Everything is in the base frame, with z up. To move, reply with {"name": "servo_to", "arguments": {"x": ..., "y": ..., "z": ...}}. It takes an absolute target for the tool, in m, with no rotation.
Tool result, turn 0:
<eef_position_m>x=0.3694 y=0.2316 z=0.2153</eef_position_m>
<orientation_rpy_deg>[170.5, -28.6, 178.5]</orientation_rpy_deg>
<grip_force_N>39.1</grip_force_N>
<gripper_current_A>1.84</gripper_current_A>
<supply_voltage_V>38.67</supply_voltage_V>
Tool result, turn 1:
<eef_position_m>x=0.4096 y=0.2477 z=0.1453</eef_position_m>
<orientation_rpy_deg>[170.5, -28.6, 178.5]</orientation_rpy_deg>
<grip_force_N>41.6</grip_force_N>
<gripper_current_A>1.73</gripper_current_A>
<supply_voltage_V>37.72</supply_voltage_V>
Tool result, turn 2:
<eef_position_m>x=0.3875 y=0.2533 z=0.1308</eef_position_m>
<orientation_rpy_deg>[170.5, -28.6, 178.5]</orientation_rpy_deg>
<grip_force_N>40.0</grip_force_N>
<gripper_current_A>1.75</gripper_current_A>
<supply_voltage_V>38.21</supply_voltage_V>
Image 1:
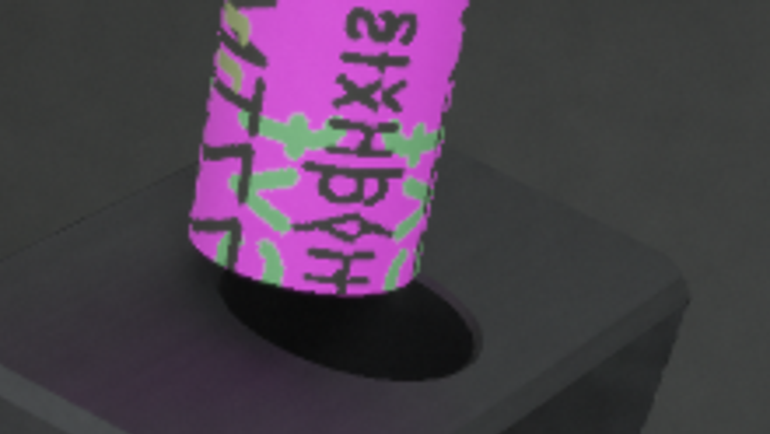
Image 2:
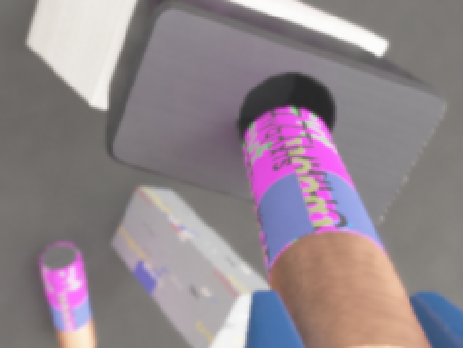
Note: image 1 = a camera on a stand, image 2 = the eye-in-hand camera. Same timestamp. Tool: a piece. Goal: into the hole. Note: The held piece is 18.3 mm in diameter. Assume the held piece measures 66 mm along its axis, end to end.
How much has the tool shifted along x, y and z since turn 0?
x=0.0181 y=0.0217 z=-0.0845
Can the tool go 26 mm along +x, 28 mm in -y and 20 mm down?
{"name": "servo_to", "arguments": {"x": 0.4135, "y": 0.2253, "z": 0.1108}}
